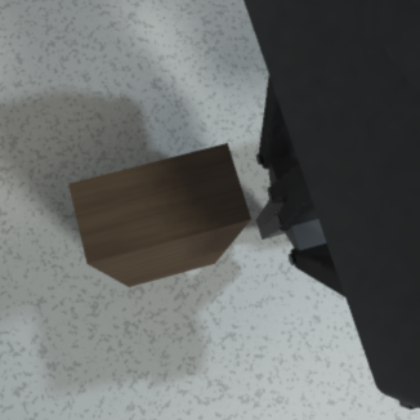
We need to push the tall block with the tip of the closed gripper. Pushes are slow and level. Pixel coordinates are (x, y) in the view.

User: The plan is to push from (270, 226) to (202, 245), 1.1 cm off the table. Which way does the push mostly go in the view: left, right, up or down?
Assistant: left

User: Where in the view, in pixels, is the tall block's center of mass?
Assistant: (164, 235)

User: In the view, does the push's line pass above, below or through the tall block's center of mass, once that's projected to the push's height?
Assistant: Through it

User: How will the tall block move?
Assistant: It slides along with almost no turn.
